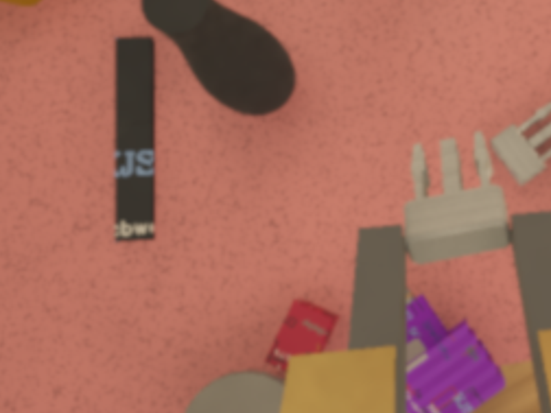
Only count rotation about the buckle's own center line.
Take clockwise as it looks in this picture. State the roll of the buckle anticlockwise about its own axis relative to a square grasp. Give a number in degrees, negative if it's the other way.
8
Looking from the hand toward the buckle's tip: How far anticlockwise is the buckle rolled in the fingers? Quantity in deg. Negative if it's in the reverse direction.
8
